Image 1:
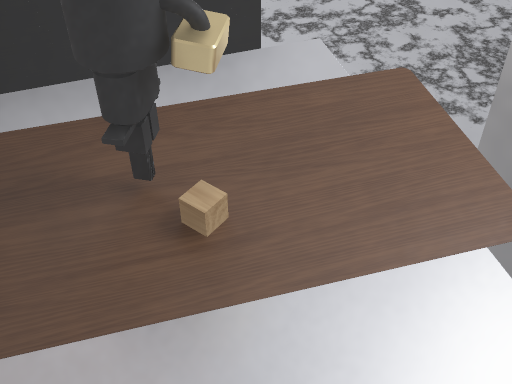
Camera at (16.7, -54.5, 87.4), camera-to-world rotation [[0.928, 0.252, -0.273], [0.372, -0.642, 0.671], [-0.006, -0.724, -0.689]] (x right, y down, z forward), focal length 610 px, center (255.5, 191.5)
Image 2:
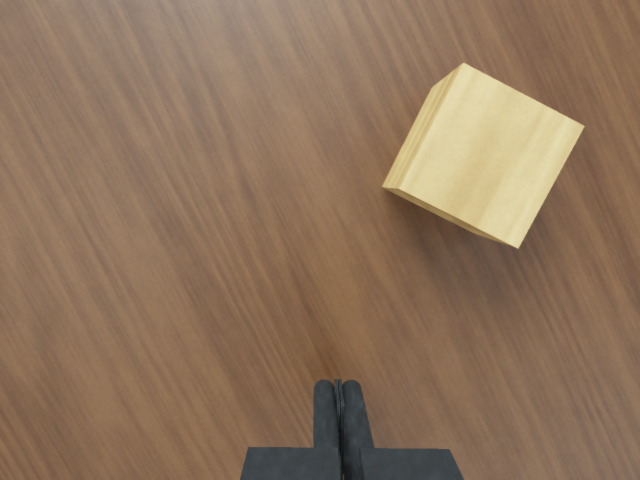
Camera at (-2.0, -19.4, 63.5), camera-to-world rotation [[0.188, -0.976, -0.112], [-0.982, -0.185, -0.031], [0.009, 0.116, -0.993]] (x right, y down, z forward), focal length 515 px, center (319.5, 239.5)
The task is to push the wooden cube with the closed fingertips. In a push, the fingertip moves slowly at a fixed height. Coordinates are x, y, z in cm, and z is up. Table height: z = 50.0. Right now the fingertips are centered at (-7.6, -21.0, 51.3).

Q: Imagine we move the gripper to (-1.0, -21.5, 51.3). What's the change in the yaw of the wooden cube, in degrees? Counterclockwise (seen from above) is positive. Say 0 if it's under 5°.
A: -43
